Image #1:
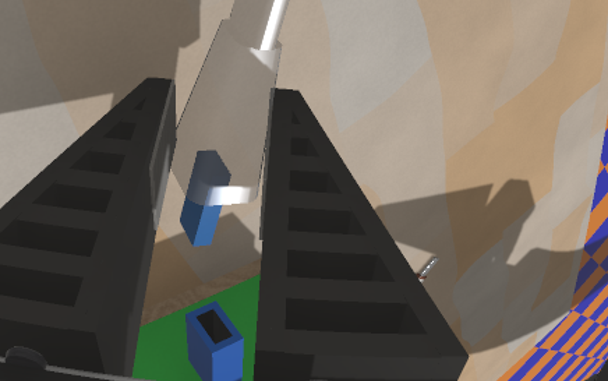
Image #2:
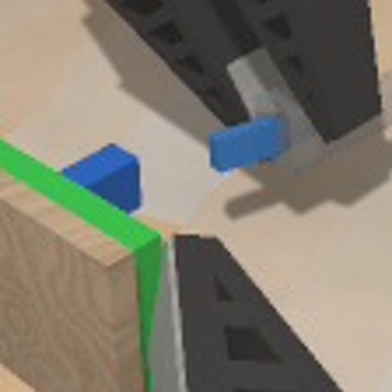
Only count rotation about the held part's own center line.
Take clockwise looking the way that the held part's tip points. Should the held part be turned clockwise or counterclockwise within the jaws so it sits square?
clockwise
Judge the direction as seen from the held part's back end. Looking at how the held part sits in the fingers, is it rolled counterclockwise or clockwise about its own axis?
counterclockwise
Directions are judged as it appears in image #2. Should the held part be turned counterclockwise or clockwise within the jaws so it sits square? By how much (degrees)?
28 degrees counterclockwise
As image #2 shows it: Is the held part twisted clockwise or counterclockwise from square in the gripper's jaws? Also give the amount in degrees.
28 degrees clockwise
